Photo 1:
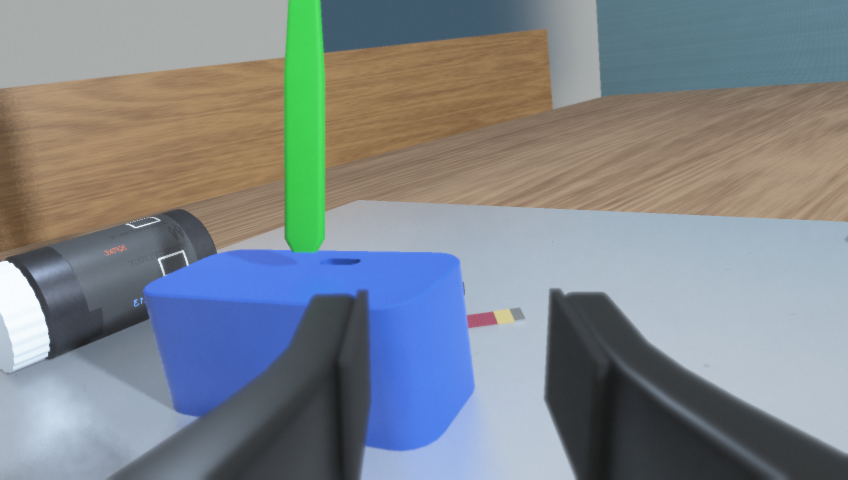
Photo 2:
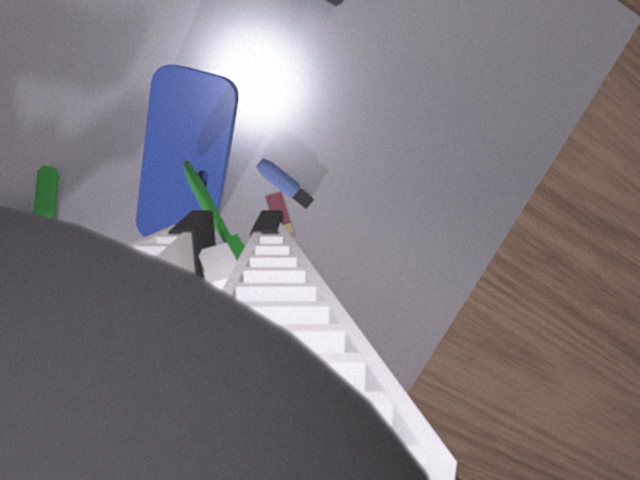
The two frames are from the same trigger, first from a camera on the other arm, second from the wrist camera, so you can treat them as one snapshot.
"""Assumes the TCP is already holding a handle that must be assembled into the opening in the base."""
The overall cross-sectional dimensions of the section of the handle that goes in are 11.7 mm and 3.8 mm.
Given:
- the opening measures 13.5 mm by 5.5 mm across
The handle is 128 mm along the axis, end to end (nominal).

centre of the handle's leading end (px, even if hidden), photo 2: (187, 170)
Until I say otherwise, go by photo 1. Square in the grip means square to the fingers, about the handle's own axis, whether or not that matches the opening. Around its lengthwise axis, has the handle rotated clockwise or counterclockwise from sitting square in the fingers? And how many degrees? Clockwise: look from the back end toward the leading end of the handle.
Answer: counterclockwise, 7°
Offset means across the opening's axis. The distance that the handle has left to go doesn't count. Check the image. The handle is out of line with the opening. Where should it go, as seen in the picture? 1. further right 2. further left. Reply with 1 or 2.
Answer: 1
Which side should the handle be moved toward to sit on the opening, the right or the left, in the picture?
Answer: right
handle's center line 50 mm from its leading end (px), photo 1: (304, 77)
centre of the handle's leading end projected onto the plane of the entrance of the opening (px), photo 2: (189, 168)
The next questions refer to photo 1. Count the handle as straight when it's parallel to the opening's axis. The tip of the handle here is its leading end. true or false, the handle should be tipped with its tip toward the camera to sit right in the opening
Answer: false
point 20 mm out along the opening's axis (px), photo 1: (328, 195)
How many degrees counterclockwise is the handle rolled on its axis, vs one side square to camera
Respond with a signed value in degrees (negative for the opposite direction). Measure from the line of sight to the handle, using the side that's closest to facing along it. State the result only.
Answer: -15
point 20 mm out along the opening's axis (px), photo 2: (196, 191)
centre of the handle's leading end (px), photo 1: (304, 252)
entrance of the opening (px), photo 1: (340, 261)
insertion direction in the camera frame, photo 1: [0.13, 0.95, 0.27]
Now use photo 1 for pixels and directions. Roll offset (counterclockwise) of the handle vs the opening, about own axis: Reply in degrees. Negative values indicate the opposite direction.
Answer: +22
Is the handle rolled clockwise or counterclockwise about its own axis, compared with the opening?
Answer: counterclockwise
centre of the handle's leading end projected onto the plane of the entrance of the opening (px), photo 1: (308, 269)
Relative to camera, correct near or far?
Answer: Far
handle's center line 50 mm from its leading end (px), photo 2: (204, 199)
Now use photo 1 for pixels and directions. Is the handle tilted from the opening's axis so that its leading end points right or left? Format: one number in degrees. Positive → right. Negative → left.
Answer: -10
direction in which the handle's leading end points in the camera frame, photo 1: [0.00, 1.00, 0.02]
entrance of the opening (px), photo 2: (201, 182)
